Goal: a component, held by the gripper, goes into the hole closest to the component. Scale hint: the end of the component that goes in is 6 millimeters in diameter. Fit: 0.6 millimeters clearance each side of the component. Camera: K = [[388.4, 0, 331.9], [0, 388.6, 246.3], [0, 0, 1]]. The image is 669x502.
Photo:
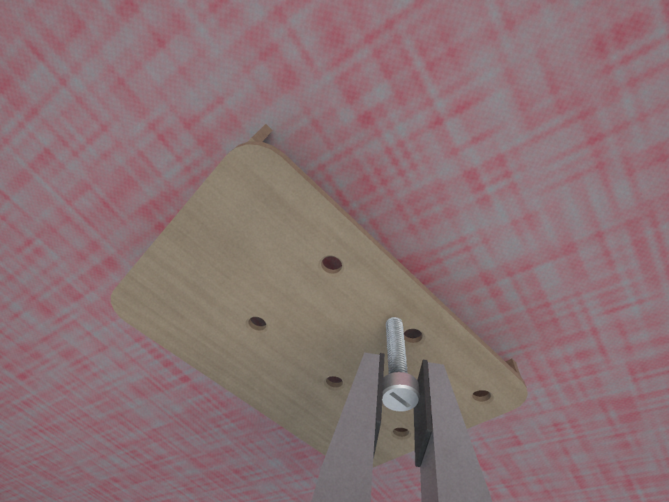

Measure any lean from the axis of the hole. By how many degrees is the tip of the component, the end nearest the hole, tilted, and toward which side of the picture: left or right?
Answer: 3° to the left
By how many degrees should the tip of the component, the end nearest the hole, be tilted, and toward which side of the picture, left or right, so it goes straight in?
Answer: 3° to the right
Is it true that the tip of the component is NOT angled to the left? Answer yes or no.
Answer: no
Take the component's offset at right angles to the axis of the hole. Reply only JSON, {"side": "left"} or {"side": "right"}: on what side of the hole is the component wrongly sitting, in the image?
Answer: {"side": "left"}
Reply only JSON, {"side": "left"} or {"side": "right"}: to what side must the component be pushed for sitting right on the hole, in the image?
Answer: {"side": "right"}
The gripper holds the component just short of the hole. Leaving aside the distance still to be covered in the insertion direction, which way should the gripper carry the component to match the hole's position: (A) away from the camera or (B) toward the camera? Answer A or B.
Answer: A
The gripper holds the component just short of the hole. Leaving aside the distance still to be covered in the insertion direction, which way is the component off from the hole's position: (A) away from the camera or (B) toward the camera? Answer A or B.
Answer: B
